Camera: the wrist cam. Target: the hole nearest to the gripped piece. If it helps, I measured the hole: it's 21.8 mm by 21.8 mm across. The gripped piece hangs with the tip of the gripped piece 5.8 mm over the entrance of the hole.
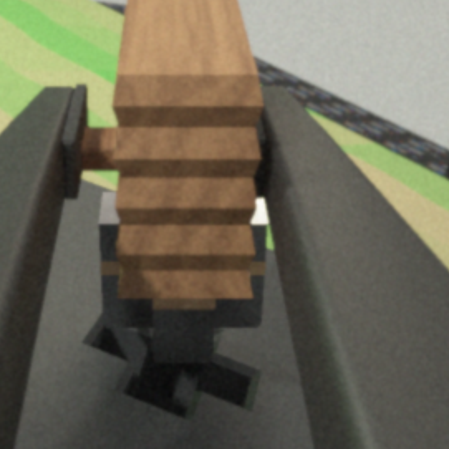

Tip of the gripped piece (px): [181, 311]
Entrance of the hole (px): [173, 357]
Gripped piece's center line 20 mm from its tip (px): [183, 184]
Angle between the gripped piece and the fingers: 90 degrees
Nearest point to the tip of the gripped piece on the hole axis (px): [186, 320]
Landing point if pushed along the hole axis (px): [169, 347]

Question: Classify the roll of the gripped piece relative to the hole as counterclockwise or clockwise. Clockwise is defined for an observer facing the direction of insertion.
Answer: Counterclockwise

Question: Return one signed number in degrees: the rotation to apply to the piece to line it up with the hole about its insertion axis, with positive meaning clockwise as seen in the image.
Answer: 15

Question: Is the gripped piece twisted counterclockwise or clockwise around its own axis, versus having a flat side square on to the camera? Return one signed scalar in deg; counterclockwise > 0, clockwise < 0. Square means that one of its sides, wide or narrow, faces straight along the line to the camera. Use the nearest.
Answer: 2

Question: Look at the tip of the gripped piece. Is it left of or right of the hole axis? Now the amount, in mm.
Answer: 1 mm left

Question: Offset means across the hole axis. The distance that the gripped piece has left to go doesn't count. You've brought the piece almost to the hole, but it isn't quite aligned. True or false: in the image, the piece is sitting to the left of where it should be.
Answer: True

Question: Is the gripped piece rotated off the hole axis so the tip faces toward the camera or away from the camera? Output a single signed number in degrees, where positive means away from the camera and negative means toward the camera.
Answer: 12

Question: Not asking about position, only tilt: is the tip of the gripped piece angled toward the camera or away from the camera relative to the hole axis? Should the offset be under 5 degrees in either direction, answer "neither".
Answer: Away

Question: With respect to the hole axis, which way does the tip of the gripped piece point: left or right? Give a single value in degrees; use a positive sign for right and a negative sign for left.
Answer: 14

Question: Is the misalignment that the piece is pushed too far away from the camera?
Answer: Yes

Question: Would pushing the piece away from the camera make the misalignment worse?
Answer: Yes
